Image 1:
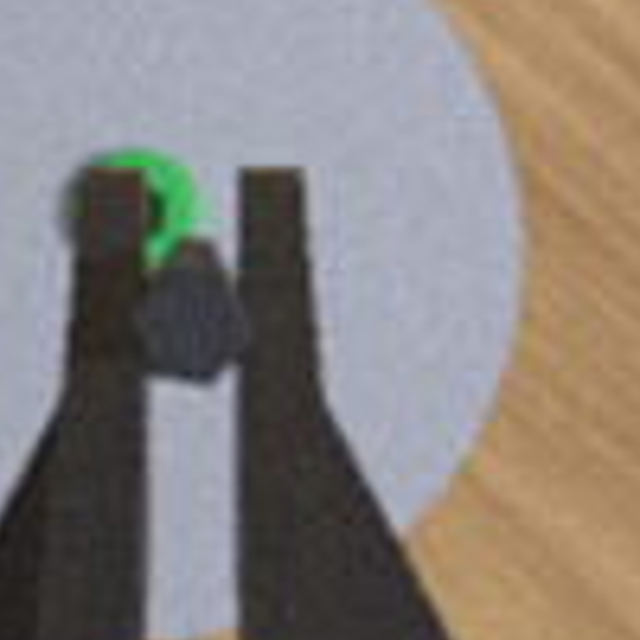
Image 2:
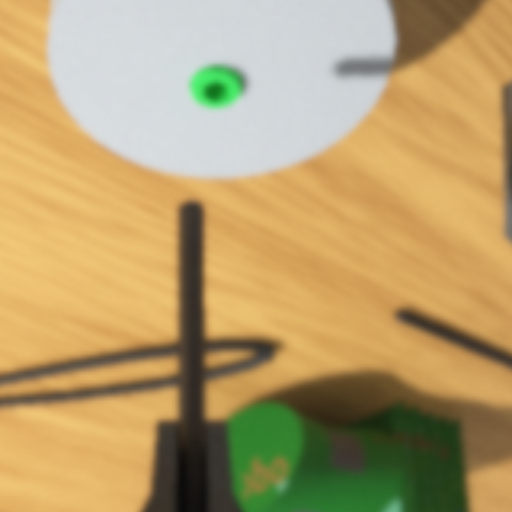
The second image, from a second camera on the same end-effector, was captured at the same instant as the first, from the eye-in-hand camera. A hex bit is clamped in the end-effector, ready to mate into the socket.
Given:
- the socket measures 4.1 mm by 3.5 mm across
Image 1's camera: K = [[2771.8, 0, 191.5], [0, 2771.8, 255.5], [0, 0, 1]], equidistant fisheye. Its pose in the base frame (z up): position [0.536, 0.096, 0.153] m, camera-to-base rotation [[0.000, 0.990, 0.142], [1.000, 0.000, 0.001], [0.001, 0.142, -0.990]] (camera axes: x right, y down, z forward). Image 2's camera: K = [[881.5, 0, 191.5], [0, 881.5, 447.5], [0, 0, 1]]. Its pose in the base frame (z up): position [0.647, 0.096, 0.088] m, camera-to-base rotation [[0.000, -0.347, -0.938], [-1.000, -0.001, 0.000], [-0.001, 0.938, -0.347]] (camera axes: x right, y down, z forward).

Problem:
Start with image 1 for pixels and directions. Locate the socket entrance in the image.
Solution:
(133, 213)

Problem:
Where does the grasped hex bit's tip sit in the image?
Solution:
(192, 266)

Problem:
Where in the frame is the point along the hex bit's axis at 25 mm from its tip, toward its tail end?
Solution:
(191, 282)

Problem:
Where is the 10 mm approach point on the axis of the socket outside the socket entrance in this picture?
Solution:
(129, 239)

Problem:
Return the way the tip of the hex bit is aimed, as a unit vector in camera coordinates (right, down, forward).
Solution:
[0.00, -0.02, 1.00]

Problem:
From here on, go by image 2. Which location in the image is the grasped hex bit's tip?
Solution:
(191, 205)

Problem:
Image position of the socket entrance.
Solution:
(216, 92)

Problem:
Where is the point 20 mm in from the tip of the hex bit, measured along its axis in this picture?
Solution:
(192, 360)

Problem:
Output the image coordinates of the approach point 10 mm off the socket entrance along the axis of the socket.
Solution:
(217, 155)

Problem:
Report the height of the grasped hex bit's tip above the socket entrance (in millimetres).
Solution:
17.7

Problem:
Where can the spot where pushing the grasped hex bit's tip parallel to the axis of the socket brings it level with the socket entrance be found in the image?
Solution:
(191, 90)

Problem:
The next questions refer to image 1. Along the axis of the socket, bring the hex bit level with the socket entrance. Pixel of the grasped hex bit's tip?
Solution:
(192, 218)

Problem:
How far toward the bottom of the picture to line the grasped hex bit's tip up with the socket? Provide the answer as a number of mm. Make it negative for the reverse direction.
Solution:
-0.3

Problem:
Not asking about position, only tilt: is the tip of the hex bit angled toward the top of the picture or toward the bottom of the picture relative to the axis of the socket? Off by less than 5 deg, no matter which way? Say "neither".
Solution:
down

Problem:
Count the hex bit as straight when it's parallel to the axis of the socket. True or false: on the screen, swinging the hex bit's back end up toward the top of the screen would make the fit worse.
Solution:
True

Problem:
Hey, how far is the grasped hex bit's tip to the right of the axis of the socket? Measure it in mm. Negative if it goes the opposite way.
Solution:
+3.2

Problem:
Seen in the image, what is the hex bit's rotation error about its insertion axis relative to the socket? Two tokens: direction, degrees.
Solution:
anticlockwise 21

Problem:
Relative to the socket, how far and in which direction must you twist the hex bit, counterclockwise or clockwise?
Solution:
Twist it 21° clockwise.
